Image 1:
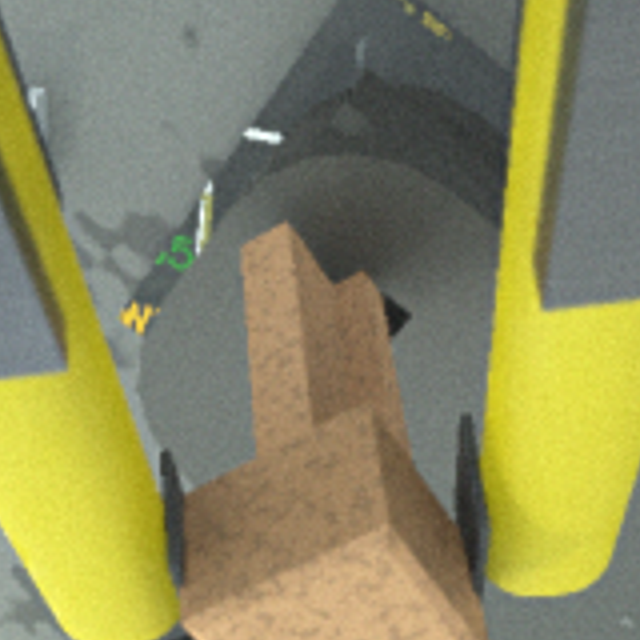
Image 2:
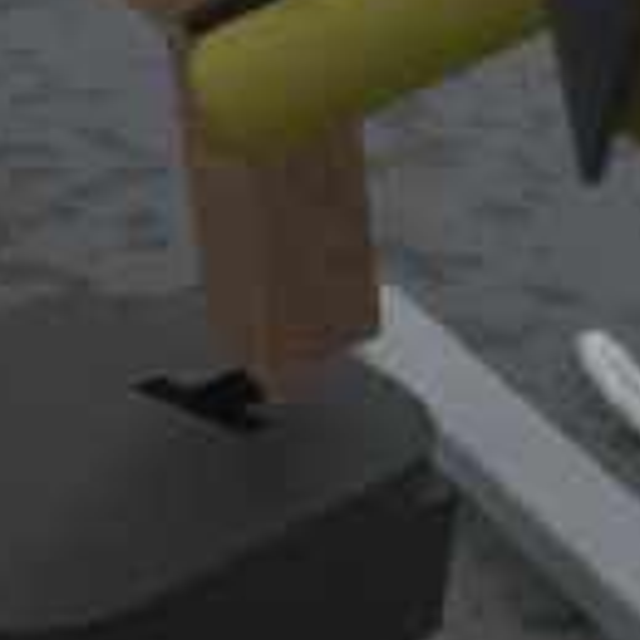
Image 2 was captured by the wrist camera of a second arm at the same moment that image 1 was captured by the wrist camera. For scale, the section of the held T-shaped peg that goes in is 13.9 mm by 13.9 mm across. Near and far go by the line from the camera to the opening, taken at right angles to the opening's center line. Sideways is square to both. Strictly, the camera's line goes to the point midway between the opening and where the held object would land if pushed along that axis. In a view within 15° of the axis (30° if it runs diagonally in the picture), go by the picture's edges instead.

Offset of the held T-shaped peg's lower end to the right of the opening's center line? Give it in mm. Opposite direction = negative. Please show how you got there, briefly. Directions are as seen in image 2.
Tip at [306, 345], opening at [233, 391]
Gap along the axis ≈ 4.6 mm
Pushed straight in, it lands at [301, 388]
Its miss has a component of 67.6 px to the right
Scale that way ≈ 10.19 px/mm
Offset = 67.6 / 10.19 = 6.6 mm
Answer: 6.6
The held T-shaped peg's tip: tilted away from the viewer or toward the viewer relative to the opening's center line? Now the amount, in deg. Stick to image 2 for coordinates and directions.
Away, 16 degrees
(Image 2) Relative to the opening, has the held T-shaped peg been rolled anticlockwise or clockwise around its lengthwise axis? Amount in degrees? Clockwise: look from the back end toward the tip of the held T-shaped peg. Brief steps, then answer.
Across its tip, its midline runs from [244, 371] to [367, 320]
Matched to the opening, that would run from [264, 384] to [346, 308]
So it's rolled about 25° clockwise
Answer: Clockwise, 25 degrees
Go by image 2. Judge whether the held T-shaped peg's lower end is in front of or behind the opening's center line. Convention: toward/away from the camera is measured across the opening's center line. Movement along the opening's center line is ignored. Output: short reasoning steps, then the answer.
Image 2: tip at [306, 345], opening at [233, 391]
Image 1: tip at [296, 280], opening at [326, 322]
Let g be the gap along the axis, d the offset away from image 2's camera, and s the offset to the right in image 2
s ≈ 6.6 mm
In image 2 it looks 5.3 mm out along the axis: 0.92 g + 0.4 d - 0.01 s = 5.3
In image 1 it looks -5.0 mm across the axis (right is positive): -0.93 d - 0.36 s = -5.0
Solving: g = 4.6 mm, d = 2.8 mm
Answer: Behind
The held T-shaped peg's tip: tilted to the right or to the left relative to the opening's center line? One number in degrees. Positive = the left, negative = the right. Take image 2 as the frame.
-11
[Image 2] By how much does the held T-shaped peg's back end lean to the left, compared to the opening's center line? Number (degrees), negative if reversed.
11
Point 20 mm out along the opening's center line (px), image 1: [291, 397]
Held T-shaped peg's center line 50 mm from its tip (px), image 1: [335, 601]
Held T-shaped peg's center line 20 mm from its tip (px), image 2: [285, 178]
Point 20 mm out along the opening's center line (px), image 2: [253, 201]
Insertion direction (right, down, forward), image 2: [-0.07, 0.94, 0.33]
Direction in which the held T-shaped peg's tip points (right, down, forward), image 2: [0.16, 0.83, 0.54]
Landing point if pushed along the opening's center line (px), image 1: [304, 265]
